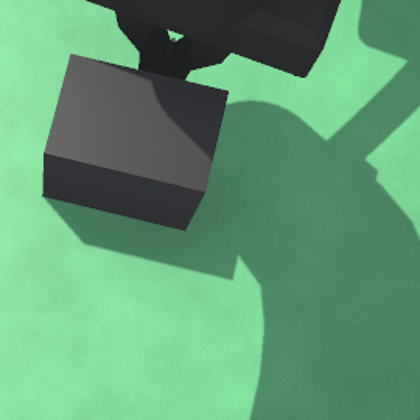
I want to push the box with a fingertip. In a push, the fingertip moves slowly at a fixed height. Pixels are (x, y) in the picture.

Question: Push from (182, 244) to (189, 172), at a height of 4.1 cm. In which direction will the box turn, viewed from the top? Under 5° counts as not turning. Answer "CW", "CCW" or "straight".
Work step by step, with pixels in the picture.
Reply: In the picture, it goes mostly up.
The center of mass is at (130, 146). Projected to the push's height, it's at (135, 129).
The push's line passes right of the center of mass.
Pushing up, right of the center of mass, turns it counterclockwise.
Answer: CCW
